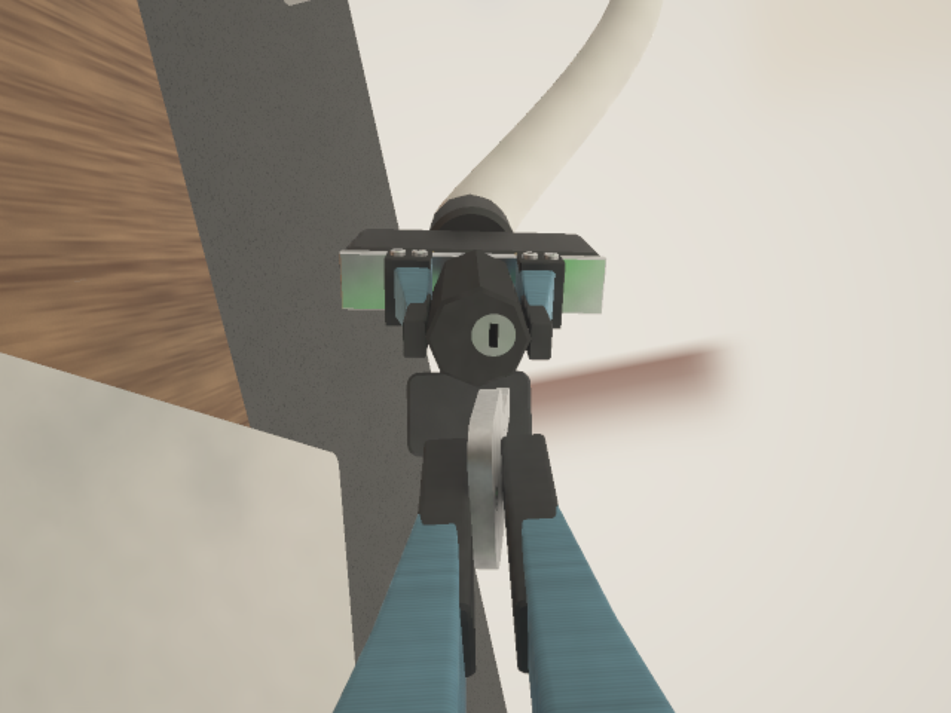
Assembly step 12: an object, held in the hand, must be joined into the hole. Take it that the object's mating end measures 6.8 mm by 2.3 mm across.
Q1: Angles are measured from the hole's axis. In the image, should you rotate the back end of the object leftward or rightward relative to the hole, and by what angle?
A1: Rightward, 7°

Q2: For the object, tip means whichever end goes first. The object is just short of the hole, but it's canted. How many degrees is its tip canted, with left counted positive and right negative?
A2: -7°

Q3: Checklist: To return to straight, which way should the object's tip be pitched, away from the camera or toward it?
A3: The tip should be pitched 4° toward the camera.

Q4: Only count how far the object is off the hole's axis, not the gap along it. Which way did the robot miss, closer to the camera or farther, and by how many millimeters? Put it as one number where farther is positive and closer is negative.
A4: -6 mm
